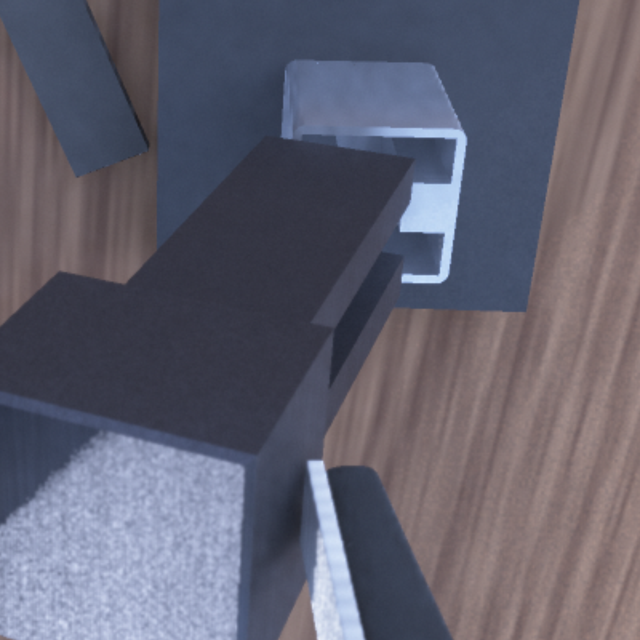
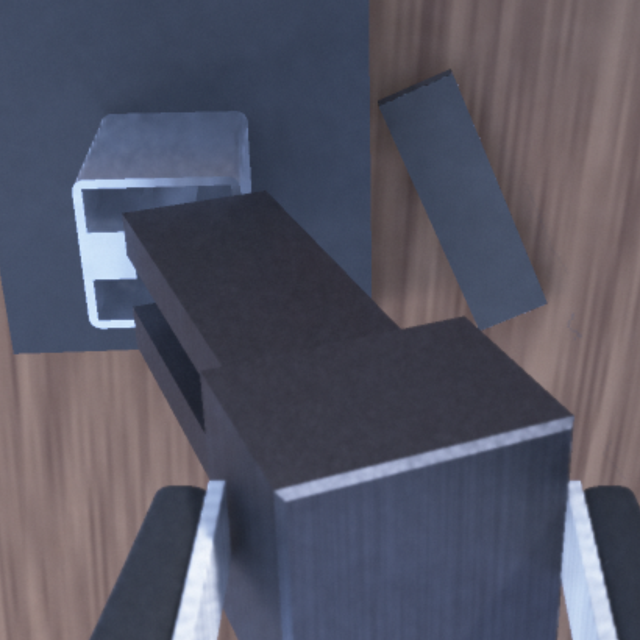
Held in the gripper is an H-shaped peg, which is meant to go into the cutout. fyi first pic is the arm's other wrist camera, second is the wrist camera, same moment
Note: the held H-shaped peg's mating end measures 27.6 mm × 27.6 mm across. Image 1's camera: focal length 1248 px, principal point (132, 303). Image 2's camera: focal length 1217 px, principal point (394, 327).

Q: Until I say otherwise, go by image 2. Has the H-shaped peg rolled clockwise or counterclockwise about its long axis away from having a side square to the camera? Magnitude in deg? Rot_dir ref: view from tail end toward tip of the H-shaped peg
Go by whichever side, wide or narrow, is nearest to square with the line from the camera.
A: 28 degrees clockwise
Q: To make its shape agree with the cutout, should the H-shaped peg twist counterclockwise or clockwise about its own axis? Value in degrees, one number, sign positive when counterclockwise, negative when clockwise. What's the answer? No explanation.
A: 0
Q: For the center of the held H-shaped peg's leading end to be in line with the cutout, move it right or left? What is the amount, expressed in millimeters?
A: 8 mm left
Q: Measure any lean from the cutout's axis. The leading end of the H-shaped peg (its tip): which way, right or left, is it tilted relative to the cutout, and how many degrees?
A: Left, 19°
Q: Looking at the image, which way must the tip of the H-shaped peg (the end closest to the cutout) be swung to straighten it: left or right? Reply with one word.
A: right
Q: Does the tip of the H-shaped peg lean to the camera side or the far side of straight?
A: It leans to the far side, by 6°.
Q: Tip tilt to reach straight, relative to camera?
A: 6° toward the camera.
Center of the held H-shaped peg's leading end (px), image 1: (333, 216)
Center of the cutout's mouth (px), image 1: (372, 206)
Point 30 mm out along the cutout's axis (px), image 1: (389, 279)
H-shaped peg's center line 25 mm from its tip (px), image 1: (292, 274)
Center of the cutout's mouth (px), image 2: (163, 254)
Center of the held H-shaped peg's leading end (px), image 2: (201, 268)
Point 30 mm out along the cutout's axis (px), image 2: (146, 326)
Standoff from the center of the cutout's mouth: 6 mm
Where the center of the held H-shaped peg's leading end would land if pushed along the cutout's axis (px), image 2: (203, 255)
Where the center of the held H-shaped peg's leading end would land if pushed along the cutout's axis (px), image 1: (331, 203)
